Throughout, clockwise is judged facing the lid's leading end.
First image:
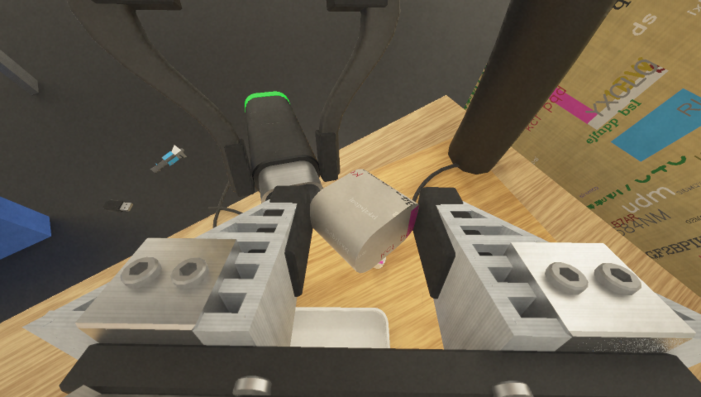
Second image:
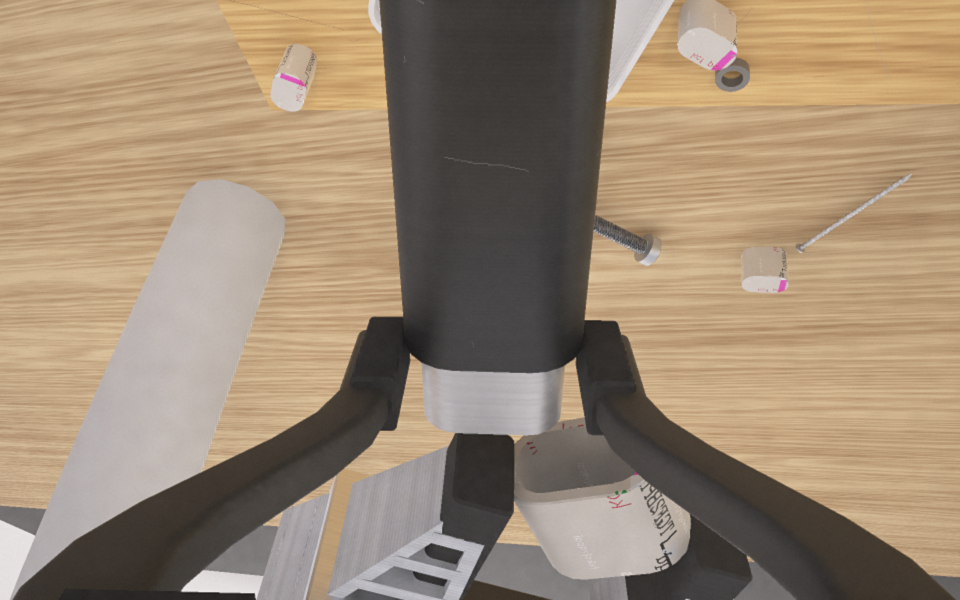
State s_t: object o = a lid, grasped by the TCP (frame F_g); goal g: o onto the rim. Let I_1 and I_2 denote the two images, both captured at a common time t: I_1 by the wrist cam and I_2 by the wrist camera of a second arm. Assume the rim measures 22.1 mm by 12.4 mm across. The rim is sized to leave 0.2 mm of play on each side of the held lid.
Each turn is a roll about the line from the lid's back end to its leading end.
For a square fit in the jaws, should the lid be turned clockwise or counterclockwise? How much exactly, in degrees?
Counterclockwise, 3.8°

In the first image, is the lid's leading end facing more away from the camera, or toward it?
Away

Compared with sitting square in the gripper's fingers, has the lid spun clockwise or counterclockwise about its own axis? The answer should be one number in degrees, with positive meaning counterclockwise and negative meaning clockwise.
-3.8
